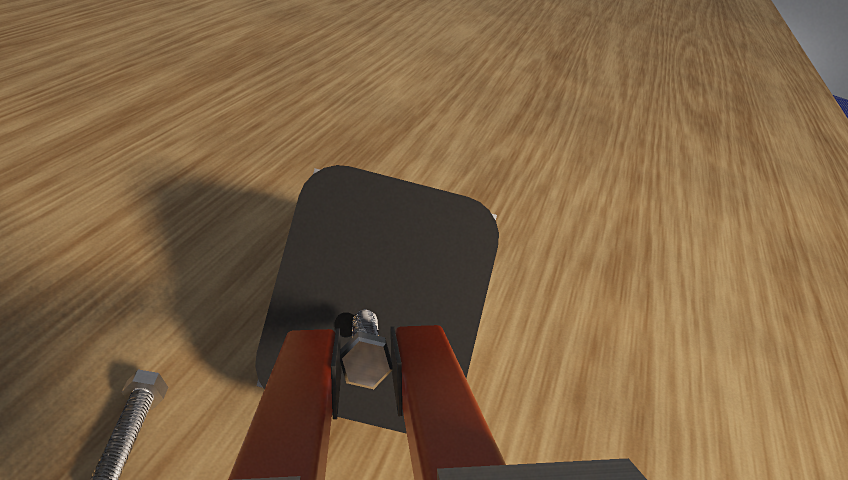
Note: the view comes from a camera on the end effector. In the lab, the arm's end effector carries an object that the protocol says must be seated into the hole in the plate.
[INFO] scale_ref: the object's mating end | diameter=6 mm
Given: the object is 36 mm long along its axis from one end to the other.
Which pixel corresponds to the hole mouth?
(345, 324)
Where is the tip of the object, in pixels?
(364, 321)
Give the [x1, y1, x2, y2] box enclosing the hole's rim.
[333, 312, 358, 337]
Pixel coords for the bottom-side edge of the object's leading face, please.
(364, 332)
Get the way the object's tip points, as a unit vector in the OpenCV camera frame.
[-0.09, -0.12, 0.99]
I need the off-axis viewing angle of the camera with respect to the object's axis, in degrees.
13°
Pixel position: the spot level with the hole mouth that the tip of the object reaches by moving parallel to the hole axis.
(365, 319)
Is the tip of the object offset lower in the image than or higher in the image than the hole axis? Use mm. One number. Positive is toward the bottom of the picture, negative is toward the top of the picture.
-1.3
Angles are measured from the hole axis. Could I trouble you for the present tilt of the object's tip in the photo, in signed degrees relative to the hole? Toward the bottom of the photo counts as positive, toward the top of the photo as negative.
-12°
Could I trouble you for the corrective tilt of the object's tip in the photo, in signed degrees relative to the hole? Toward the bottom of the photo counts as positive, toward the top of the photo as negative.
+12°
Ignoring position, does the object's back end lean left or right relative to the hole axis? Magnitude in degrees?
right, 1°
